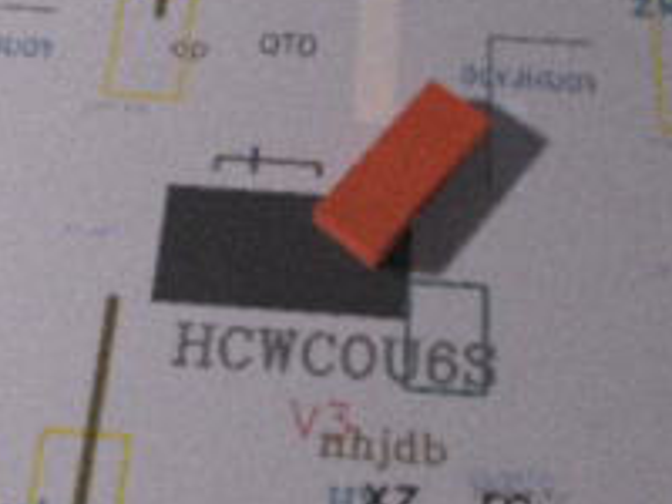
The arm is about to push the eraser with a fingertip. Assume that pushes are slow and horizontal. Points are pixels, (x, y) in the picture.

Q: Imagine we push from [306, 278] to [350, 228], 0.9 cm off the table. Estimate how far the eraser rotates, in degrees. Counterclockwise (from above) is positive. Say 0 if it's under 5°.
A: 0
